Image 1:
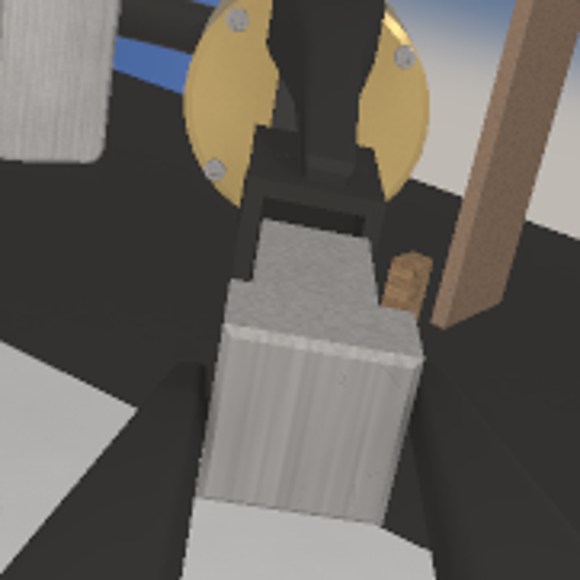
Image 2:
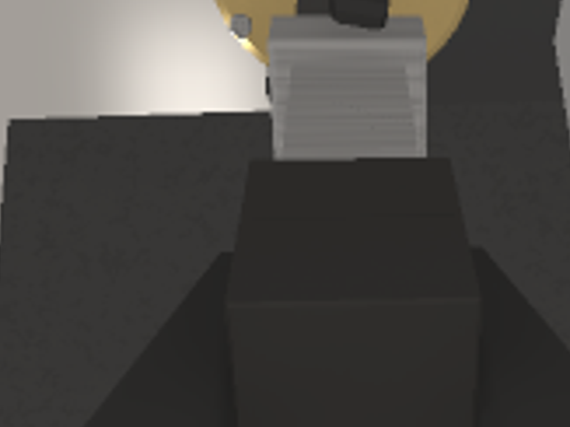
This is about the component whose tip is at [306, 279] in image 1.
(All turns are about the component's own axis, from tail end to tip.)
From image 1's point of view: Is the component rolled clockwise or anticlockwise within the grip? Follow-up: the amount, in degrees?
clockwise, 10.8°
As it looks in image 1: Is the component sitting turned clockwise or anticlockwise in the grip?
clockwise
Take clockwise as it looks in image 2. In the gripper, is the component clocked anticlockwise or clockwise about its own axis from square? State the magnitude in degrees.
anticlockwise, 10.8°
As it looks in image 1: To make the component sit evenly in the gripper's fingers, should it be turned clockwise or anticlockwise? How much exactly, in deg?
anticlockwise, 10.8°
